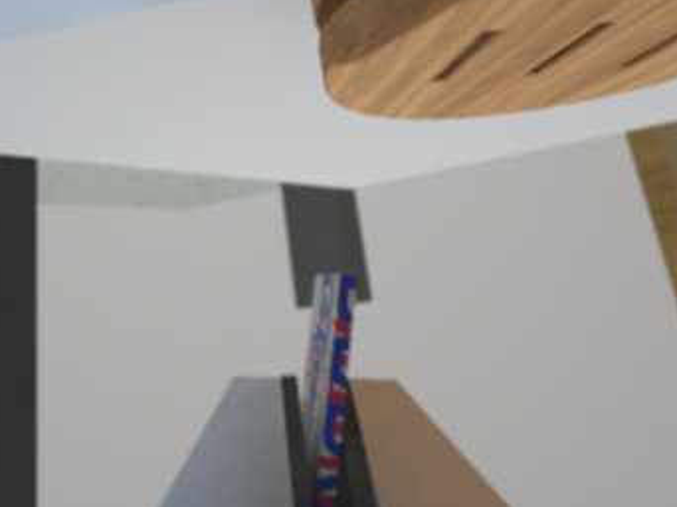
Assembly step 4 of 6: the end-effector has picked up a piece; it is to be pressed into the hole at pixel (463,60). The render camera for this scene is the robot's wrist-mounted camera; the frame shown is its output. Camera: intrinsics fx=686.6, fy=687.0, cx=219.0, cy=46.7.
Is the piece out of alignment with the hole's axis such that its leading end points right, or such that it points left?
Right

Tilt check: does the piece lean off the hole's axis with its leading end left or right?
Right

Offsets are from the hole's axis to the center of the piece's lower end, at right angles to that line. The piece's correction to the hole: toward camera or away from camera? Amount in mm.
Away from camera, 11 mm.

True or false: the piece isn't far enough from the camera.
True

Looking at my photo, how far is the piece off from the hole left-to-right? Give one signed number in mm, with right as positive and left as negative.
-24 mm

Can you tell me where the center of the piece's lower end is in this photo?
x=334, y=275

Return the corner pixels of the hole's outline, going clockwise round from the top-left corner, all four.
x=430, y=83, x=486, y=32, x=504, y=30, x=445, y=82

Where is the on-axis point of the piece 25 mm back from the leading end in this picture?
x=311, y=479

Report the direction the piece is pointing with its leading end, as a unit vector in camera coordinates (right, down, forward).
[0.17, -0.93, 0.32]

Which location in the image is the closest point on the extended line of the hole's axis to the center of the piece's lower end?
x=509, y=259

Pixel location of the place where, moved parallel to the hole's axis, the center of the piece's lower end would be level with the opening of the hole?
x=303, y=65

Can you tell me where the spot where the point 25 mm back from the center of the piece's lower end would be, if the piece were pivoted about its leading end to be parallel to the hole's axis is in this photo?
x=364, y=483
